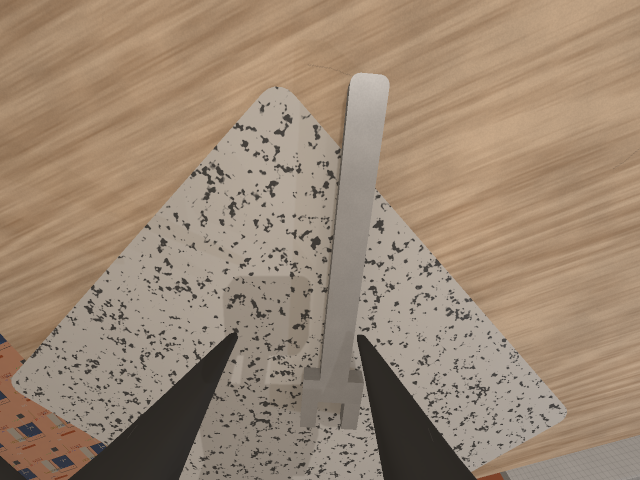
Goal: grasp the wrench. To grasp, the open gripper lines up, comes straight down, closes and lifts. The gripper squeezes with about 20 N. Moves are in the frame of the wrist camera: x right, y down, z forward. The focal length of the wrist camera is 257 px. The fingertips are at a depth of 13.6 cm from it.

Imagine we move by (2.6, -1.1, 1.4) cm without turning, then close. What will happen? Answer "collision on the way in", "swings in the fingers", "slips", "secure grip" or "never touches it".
never touches it

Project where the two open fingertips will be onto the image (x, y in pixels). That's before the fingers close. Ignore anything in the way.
(290, 308) and (398, 310)

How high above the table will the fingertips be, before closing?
1.4 cm
